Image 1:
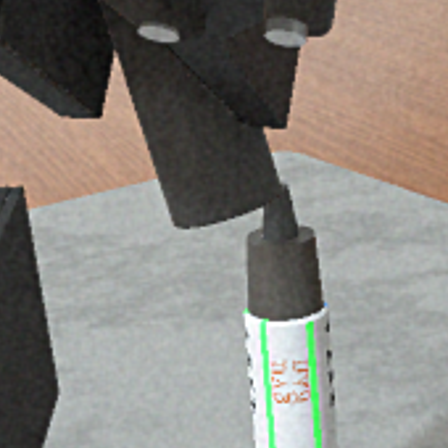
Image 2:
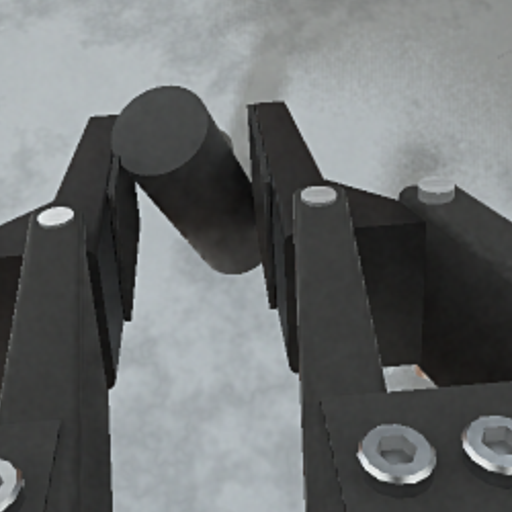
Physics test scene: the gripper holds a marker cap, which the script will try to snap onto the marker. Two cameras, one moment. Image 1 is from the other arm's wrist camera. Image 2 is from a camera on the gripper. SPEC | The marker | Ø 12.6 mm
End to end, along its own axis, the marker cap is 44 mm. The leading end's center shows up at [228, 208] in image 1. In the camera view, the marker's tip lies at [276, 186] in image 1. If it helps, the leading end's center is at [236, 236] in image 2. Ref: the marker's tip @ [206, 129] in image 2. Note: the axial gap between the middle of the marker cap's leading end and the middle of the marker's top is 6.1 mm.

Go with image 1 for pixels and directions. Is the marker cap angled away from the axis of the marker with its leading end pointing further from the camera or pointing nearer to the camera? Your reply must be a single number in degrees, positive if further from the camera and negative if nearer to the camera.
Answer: -6
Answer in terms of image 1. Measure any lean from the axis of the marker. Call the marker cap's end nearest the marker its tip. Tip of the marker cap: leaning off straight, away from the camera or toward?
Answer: Toward
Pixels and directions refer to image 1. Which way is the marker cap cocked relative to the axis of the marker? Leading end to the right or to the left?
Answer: right
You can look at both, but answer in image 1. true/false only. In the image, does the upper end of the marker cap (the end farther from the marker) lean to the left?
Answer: true
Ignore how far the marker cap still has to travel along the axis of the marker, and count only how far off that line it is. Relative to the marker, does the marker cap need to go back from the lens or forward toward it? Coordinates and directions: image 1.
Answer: Back from the lens, 29.3 mm.
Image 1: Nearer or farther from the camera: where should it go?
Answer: farther
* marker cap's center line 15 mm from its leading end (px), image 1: [196, 108]
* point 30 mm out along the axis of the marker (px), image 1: [262, 3]
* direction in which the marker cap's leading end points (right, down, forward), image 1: [0.28, 0.94, 0.20]
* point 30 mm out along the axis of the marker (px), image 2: [195, 48]
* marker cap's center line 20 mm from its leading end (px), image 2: [206, 194]
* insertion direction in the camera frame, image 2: [0.06, 0.54, 0.84]
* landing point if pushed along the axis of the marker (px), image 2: [238, 248]
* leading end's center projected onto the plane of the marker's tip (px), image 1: [232, 249]
